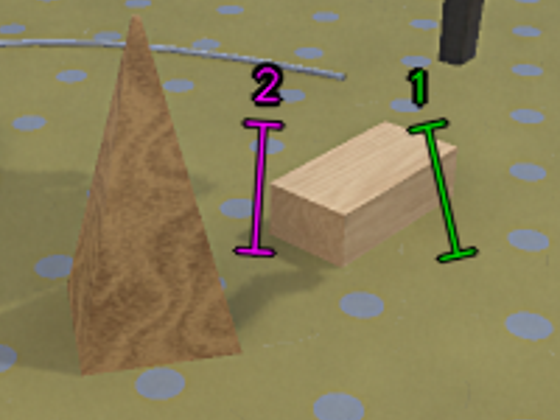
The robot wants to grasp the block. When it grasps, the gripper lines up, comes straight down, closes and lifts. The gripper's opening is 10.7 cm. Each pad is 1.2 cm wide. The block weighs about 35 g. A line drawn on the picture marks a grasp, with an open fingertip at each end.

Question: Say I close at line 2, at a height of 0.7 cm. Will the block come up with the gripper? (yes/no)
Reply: no
